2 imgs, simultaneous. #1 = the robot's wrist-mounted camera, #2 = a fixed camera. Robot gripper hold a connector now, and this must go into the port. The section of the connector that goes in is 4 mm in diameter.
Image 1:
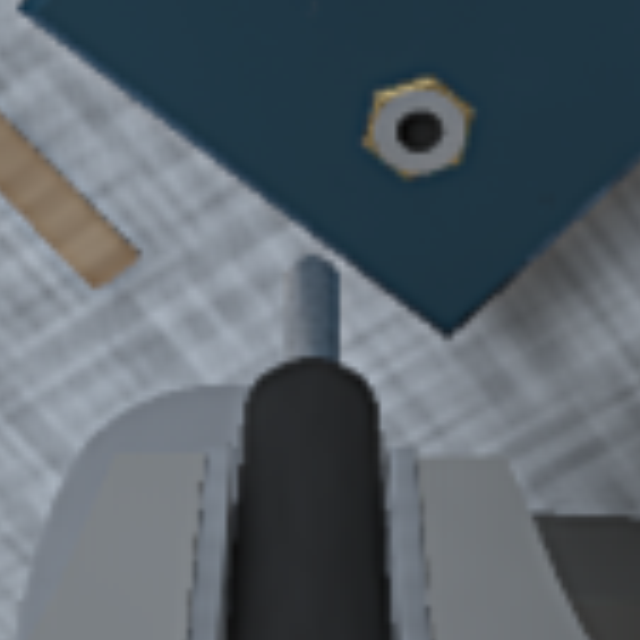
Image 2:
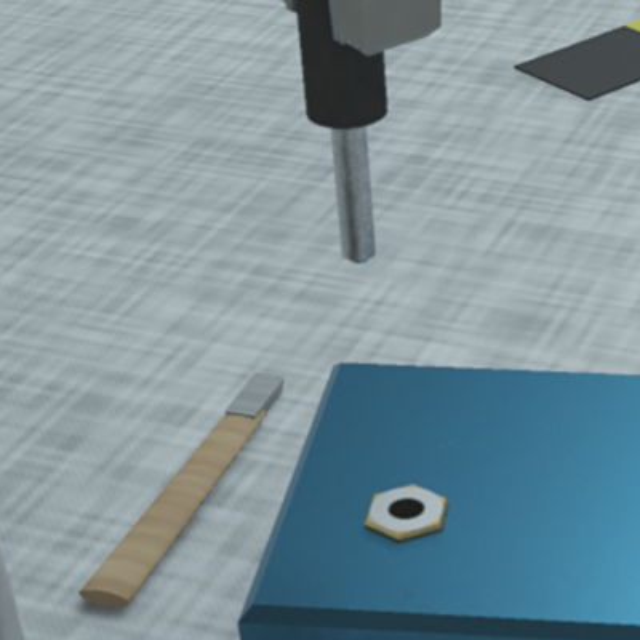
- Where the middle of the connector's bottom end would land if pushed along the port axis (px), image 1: (314, 114)
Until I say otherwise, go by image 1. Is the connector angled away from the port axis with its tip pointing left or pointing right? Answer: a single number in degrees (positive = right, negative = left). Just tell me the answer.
0
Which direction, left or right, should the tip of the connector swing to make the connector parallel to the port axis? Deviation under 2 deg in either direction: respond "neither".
neither
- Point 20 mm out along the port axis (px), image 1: (433, 236)
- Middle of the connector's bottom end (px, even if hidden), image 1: (312, 274)
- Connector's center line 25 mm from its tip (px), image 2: (342, 51)
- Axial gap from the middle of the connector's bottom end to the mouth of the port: 29.1 mm
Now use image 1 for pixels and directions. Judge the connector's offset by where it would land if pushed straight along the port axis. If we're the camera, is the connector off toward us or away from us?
toward us
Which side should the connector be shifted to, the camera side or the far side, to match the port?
The far side, 2.4 mm.
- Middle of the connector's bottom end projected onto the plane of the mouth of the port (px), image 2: (376, 465)
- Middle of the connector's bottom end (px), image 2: (359, 257)
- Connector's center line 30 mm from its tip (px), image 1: (310, 536)
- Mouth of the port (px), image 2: (406, 509)
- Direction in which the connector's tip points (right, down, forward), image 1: [-0.01, -0.43, 0.90]
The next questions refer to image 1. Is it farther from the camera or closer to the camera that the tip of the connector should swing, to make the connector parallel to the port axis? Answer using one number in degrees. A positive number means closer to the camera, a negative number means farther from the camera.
0
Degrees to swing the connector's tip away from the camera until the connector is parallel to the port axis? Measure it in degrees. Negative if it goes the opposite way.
0
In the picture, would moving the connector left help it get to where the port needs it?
No
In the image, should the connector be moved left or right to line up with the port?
Right
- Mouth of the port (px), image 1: (419, 131)
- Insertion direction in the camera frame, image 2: [0.01, 0.83, 0.56]
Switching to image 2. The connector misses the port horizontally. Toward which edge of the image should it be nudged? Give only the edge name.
right
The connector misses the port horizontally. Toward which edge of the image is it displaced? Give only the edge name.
left
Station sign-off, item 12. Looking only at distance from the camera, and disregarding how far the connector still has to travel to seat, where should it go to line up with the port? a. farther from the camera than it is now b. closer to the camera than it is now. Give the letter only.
b
